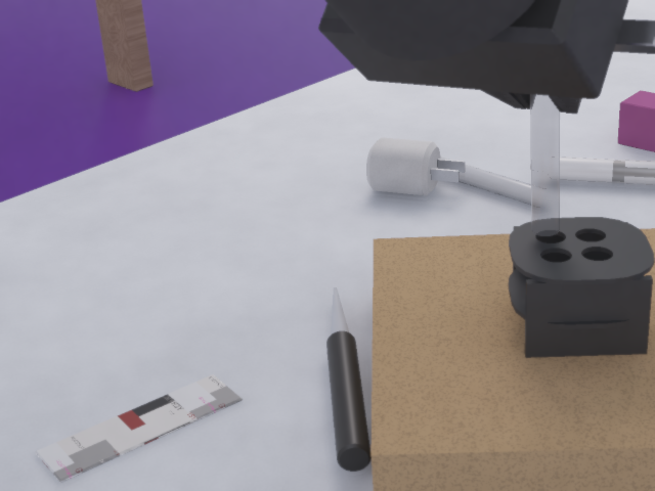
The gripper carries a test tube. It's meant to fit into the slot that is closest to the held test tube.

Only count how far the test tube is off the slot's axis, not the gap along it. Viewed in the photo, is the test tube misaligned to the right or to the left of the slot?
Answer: Left
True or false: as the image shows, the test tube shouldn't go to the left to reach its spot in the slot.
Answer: True
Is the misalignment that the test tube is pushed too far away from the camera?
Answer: No
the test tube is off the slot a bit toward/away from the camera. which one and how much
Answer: toward, 2 mm
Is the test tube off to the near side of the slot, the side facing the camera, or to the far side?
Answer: near
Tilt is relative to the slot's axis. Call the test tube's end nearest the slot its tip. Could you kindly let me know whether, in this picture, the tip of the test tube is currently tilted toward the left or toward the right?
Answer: The tip is tilted toward the right.
